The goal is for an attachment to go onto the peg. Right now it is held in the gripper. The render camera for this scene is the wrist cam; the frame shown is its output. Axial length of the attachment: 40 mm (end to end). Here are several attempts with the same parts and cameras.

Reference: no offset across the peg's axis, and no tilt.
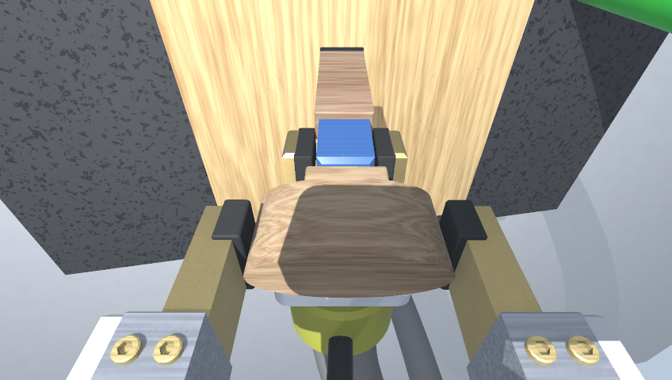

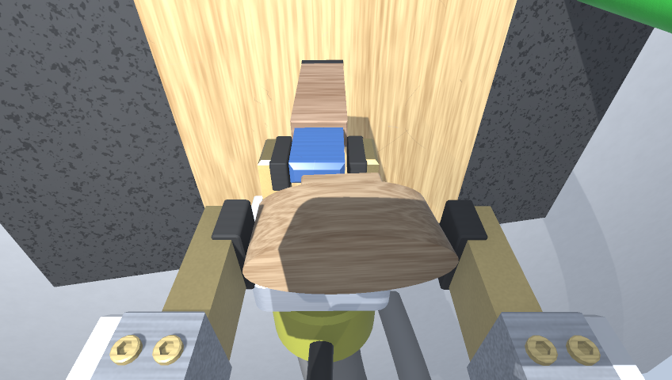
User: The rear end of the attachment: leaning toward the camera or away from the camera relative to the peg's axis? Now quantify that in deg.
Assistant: 10° toward

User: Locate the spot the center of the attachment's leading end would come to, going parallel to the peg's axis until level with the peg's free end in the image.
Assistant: x=340, y=175

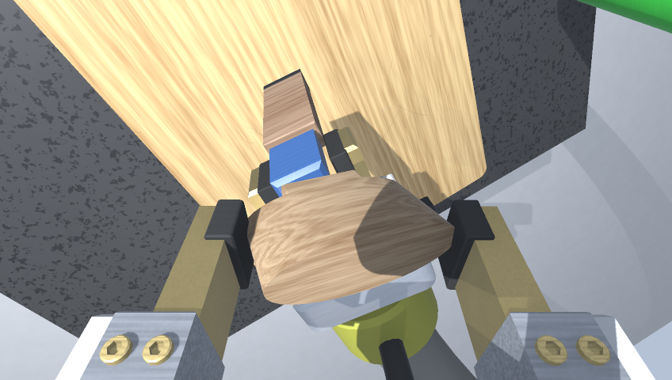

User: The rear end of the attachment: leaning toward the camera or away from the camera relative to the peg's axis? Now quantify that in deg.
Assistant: 6° toward

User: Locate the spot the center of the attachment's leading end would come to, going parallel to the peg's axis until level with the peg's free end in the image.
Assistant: x=317, y=181

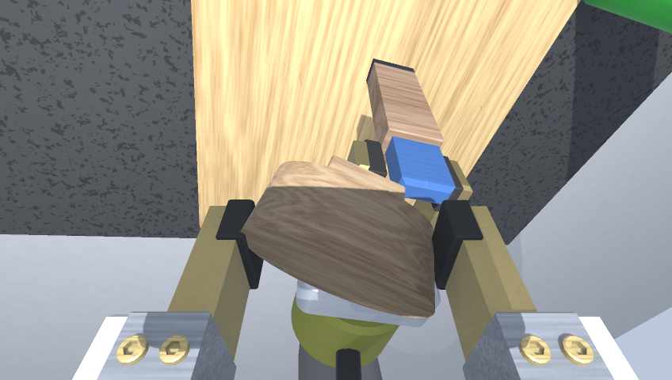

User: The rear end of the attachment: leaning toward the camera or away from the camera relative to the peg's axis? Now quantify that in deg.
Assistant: 6° toward

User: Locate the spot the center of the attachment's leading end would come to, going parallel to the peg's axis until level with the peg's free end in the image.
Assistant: x=360, y=180

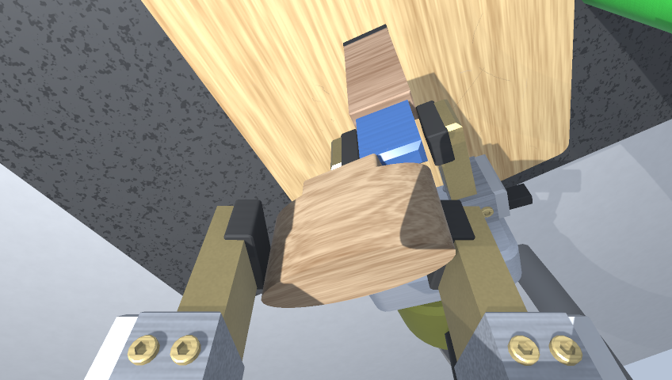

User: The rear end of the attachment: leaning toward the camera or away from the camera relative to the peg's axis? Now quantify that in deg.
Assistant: 0°

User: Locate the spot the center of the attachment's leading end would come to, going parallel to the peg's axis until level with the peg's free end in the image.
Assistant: x=347, y=180

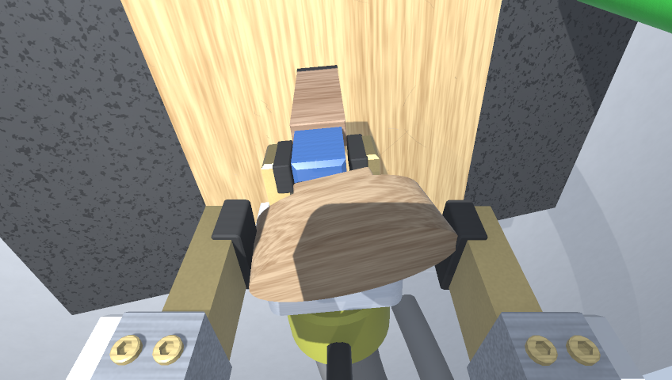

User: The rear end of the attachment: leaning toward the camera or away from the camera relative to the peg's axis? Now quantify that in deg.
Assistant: 9° toward

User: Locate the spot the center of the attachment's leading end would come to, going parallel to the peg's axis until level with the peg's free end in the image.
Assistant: x=333, y=172

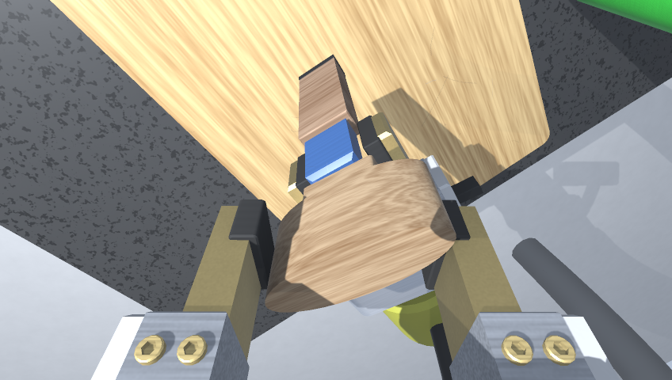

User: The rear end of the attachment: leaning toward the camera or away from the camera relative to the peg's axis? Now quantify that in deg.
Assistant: 2° toward

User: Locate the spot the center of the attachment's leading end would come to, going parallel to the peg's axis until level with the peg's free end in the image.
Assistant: x=344, y=171
